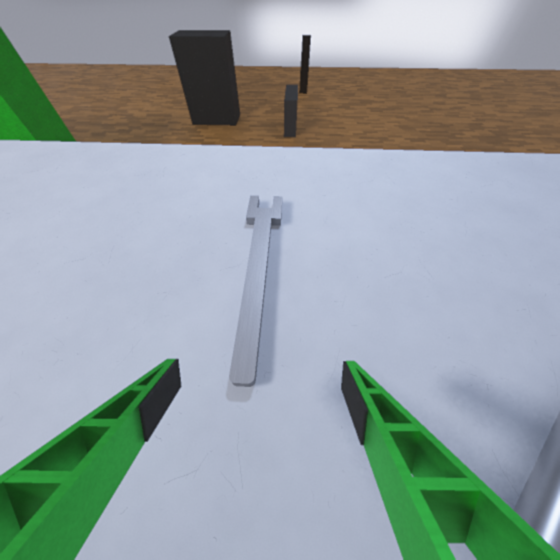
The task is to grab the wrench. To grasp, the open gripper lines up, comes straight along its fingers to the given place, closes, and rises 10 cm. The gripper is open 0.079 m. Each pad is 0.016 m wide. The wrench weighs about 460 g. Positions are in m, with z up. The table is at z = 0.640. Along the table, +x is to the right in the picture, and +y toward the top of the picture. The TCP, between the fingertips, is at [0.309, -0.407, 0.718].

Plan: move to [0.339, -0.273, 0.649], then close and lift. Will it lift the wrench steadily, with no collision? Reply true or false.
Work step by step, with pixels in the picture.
Open fingertips: [262, 258] and [336, 259]
Their height above the table: 0.009 m
Way in: a finger hits the wrench at [257, 268].
Answer: false

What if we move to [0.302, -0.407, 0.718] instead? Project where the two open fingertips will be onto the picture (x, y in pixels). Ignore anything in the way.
[166, 371] and [327, 373]

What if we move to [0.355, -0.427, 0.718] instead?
[274, 417] and [453, 420]

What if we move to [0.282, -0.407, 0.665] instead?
[168, 393] and [285, 395]

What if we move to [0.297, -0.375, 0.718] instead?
[173, 313] and [312, 315]

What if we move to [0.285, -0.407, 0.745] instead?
[97, 354] and [295, 357]

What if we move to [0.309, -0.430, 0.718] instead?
[167, 425] and [349, 428]

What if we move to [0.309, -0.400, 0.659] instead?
[211, 383] and [322, 385]
